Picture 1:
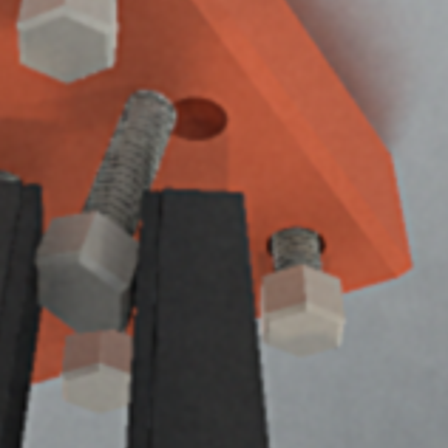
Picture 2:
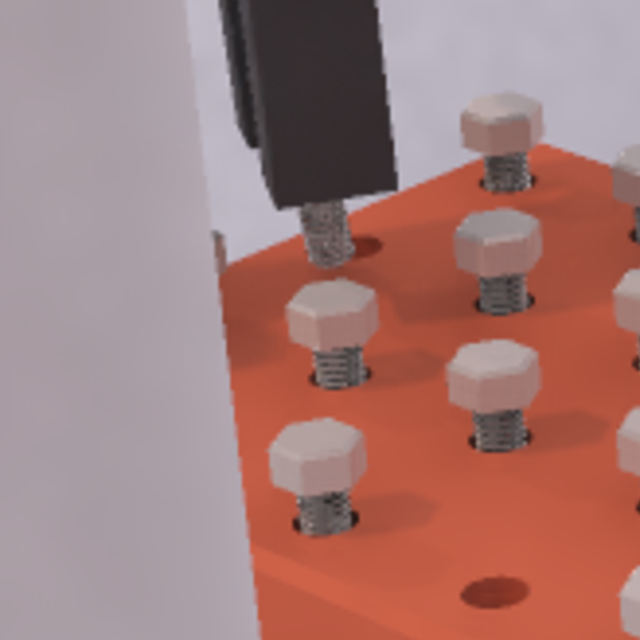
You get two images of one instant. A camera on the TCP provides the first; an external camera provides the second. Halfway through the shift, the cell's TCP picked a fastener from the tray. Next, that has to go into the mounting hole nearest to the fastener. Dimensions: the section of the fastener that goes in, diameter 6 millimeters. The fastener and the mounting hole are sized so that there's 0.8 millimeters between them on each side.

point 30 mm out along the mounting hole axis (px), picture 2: (326, 21)
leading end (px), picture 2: (331, 254)
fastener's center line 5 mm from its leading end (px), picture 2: (324, 223)
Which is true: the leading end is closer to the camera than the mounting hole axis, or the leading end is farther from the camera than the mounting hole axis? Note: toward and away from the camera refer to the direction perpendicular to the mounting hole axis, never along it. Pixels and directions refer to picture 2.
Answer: closer
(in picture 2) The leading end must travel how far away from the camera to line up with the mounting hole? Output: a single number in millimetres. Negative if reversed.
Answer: 5.5
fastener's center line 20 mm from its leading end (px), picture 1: (91, 265)
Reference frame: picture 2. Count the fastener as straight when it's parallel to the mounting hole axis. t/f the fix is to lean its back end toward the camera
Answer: false
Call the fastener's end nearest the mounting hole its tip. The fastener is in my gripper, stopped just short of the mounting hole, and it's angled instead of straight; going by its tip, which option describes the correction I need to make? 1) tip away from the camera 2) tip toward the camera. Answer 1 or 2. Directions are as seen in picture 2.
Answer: 2
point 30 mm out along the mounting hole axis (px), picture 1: (194, 411)
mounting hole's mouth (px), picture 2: (353, 247)
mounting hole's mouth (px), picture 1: (195, 119)
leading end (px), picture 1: (151, 109)
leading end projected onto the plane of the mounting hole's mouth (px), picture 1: (152, 96)
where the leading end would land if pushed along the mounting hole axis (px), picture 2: (333, 267)
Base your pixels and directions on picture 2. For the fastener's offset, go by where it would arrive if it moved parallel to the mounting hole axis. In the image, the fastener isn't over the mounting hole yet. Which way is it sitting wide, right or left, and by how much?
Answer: Left, 2.8 mm
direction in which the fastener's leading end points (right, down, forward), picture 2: [0.07, 0.67, 0.74]
